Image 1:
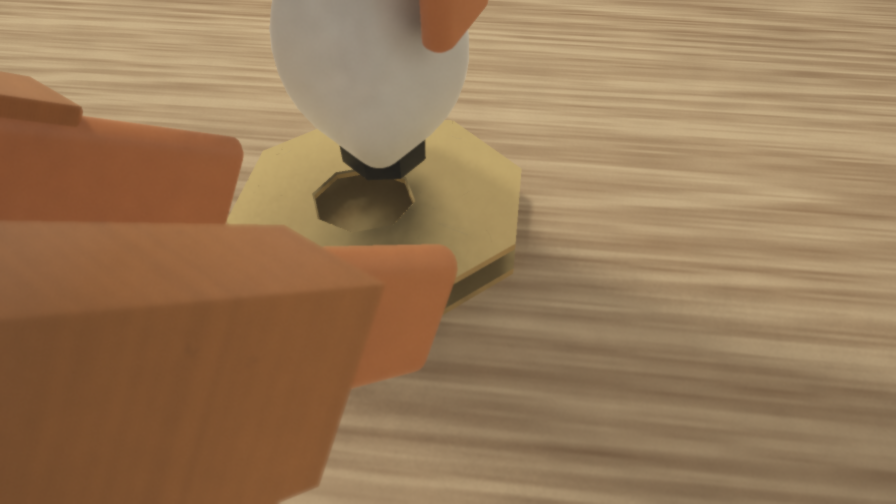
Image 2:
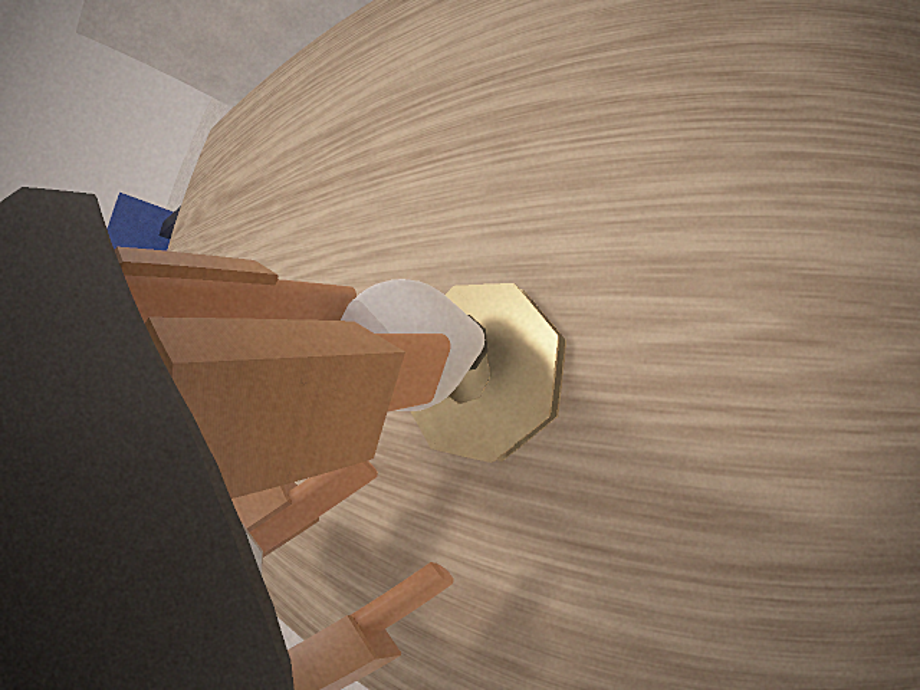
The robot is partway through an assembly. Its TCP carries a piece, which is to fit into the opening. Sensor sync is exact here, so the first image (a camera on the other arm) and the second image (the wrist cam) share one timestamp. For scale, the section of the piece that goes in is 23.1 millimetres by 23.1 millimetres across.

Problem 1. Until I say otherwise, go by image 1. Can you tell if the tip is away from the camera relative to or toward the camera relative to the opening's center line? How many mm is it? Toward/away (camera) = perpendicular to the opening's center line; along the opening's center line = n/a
away, 10.8 mm
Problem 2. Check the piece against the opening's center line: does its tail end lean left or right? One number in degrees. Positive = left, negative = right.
2
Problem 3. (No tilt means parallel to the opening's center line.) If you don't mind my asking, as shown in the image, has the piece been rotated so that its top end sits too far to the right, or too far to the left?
Its top end sits 2° too far to the left.
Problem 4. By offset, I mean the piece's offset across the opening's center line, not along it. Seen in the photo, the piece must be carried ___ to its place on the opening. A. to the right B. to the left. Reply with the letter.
B
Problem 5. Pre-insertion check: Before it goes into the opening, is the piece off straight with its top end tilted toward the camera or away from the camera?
Its top end is tilted 11° toward the camera.
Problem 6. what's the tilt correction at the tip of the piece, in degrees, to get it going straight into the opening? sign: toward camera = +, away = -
+11°
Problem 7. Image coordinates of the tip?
(384, 150)
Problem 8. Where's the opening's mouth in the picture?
(363, 197)
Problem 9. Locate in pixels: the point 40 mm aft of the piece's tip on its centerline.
(369, 34)
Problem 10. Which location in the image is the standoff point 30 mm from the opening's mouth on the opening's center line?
(352, 104)
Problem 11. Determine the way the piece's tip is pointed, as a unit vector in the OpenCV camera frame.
[0.02, 0.57, 0.82]
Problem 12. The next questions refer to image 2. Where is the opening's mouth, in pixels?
(462, 372)
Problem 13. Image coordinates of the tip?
(465, 343)
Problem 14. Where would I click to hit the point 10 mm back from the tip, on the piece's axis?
(451, 343)
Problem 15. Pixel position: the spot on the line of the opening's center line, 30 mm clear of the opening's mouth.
(420, 363)
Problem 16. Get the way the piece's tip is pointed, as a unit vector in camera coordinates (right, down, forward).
[0.56, -0.02, 0.83]
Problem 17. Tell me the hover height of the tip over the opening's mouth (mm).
7.7 mm
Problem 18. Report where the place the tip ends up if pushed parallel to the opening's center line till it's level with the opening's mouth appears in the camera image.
(474, 346)
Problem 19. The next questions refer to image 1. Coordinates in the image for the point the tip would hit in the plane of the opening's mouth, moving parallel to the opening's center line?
(386, 171)
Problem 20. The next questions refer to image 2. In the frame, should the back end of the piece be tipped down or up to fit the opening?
up
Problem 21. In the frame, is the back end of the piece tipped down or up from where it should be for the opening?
down
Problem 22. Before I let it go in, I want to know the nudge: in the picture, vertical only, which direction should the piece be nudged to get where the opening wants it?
Down
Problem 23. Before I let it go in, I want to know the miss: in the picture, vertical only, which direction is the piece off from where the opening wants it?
Up
